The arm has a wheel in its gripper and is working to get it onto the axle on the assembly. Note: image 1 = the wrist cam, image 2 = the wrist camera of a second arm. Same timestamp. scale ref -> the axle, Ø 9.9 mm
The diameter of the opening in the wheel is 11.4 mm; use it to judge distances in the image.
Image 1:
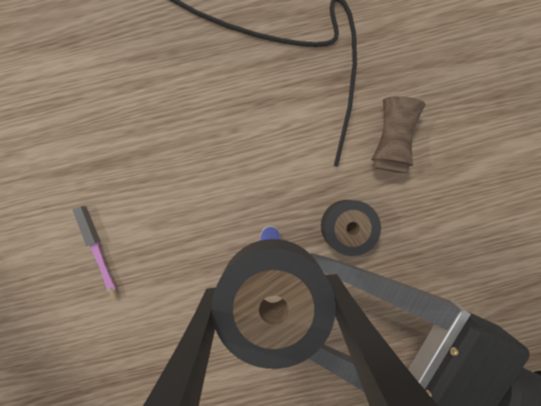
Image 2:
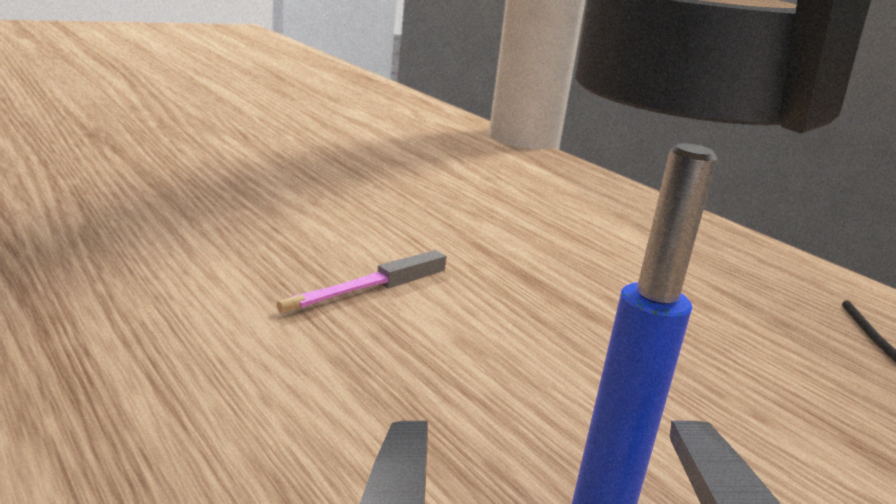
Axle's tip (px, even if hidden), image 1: (272, 271)
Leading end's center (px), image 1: (272, 290)
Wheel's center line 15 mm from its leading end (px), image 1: (273, 305)
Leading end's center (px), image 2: (691, 94)
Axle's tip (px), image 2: (694, 148)
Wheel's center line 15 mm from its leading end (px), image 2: (708, 17)
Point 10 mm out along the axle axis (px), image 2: (706, 102)
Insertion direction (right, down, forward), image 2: [-0.11, 0.91, 0.41]
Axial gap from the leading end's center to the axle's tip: 11.5 mm
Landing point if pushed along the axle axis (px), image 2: (677, 149)
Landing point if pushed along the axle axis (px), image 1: (272, 281)
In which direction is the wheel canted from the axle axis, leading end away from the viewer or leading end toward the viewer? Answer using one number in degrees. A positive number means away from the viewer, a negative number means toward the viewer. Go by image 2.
1
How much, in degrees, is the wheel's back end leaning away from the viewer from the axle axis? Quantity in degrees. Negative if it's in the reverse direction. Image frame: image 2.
-1
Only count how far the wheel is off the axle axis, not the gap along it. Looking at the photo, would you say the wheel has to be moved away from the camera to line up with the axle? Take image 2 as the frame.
Yes
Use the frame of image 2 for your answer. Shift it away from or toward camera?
Away
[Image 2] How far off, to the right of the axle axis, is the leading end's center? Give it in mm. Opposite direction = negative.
-3.3
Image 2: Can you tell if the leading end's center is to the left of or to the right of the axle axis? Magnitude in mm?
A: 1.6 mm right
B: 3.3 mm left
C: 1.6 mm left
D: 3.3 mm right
B
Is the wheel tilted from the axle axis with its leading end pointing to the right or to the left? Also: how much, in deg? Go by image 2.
Right, 1°
